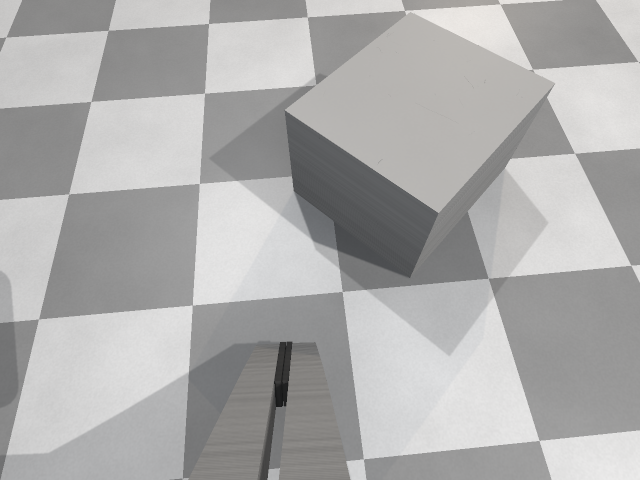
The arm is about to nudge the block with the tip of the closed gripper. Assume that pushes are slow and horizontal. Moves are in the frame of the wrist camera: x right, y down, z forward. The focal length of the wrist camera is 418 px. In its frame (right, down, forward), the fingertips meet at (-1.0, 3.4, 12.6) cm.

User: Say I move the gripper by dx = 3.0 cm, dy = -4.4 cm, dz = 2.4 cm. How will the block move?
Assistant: It slides along with almost no turn.

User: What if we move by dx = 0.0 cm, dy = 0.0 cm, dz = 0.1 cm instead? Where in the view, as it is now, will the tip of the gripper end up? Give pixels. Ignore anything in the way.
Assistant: (287, 351)

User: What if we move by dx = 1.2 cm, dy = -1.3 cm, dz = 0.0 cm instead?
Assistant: (327, 308)
